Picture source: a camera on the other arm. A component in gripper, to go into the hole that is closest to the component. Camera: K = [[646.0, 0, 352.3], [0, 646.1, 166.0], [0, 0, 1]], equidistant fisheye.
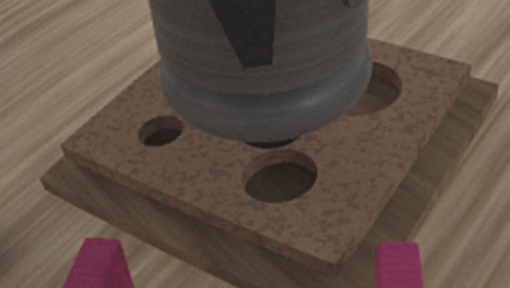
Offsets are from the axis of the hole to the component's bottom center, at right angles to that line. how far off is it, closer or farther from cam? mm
farther, 1.8 mm
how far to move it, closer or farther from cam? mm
closer, 1.8 mm
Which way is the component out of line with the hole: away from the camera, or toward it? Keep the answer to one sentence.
It is out of line away from the camera.
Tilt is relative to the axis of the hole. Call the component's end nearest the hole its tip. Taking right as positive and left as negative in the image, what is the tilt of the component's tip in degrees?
-3°
